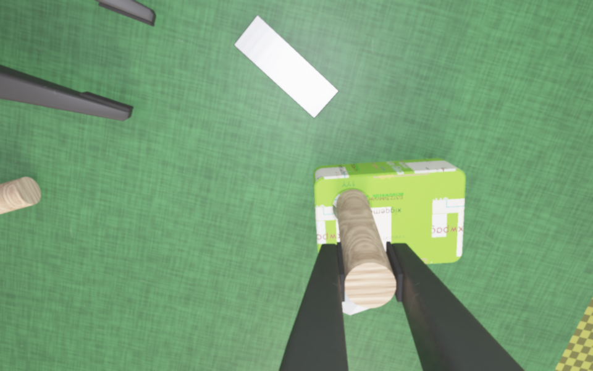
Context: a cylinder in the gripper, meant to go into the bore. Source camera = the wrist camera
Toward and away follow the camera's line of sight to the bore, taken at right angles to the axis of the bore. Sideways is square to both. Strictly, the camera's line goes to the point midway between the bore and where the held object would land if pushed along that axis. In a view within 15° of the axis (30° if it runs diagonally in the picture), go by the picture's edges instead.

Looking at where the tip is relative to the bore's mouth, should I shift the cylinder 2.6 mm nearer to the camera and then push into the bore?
No. That move goes the wrong way. Swing the cylinder's rear end 3.0° to the right, pivoting on its tip. Move the cylinder 2.6 mm further from the camera. Then slide it straight in.
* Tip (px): [352, 204]
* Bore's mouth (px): [351, 207]
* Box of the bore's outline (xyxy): [332, 189, 370, 225]
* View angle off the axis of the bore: 20.0°
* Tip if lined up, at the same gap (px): [352, 209]
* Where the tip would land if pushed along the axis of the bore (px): [351, 202]
